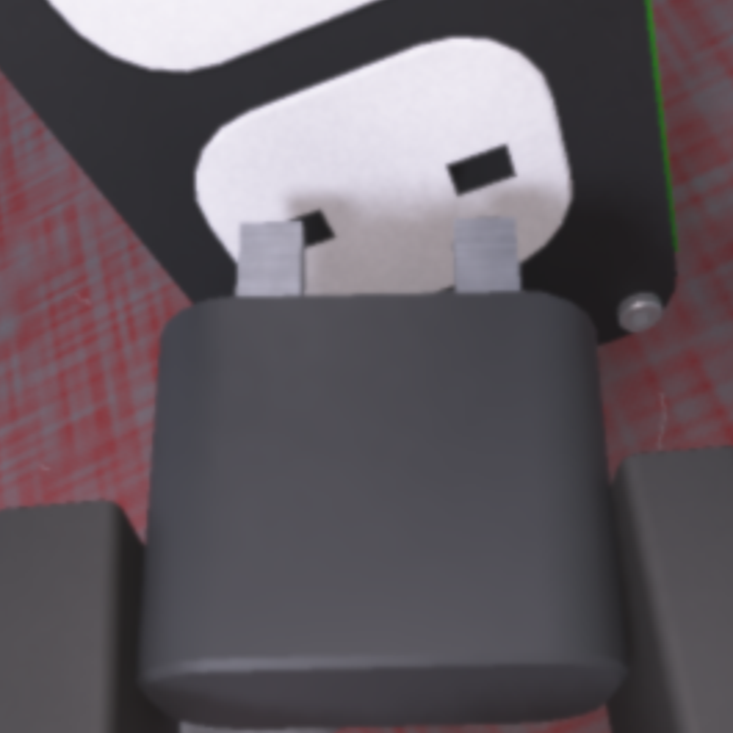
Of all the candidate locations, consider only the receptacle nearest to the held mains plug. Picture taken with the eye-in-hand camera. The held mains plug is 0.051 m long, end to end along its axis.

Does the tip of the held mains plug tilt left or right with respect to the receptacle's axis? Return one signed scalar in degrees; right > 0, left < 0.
+4

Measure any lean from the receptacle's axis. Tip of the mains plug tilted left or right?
Right

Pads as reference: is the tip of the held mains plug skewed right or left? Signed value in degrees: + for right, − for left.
+4

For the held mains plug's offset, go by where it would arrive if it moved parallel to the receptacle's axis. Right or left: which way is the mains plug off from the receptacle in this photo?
It's off to the left.

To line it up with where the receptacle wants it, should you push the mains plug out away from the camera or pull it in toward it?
Push out

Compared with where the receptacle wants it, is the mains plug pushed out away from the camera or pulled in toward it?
Pulled in

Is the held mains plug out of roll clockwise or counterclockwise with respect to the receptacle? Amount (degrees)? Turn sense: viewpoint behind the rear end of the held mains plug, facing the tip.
18° clockwise

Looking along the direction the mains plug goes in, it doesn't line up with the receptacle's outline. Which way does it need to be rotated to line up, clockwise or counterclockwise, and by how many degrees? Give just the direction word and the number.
counterclockwise 18

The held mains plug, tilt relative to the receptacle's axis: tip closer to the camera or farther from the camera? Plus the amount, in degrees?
4° closer

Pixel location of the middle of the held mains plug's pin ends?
[378, 230]

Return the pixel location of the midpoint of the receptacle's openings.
[388, 202]

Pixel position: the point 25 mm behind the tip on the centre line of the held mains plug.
[381, 441]

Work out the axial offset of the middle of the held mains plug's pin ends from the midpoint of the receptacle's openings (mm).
9.7

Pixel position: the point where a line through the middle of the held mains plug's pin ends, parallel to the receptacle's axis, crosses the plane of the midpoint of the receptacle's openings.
[371, 162]

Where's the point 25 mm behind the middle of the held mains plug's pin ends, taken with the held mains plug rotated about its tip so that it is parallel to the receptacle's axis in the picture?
[399, 429]
